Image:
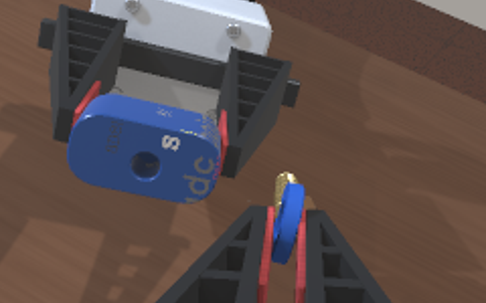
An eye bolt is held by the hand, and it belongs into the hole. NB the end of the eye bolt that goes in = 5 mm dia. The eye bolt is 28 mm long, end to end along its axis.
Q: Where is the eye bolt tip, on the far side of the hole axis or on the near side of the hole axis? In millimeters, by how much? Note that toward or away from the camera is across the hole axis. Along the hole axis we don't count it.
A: far side, 2.4 mm
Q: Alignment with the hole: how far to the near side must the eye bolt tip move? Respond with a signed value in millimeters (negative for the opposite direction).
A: 2.4
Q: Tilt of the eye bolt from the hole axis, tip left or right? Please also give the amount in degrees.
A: right, 5°
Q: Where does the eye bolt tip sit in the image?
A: (286, 182)
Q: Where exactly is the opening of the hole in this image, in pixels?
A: (145, 166)
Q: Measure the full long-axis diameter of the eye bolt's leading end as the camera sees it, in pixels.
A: 22 px
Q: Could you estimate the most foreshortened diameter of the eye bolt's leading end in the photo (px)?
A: 20 px
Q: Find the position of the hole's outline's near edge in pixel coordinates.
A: (145, 153)
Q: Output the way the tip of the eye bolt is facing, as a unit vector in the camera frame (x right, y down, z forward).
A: [-0.02, -0.34, 0.94]
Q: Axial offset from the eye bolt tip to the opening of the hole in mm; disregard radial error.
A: 2.3 mm
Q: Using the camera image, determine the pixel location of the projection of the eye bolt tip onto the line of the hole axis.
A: (144, 170)
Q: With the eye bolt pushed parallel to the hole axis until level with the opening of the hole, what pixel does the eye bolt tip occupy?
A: (285, 179)
